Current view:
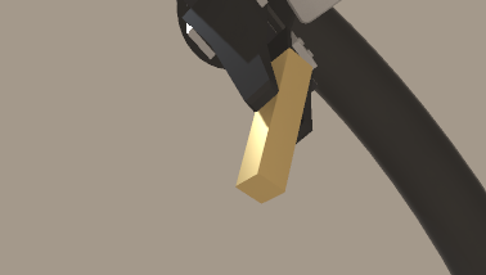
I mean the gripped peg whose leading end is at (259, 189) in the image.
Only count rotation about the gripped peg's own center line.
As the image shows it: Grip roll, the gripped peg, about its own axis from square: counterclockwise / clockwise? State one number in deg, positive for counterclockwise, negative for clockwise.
7
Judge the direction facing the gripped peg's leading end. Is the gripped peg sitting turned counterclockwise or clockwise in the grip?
Counterclockwise
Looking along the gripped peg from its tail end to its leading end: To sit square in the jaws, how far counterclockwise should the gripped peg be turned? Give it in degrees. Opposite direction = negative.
7
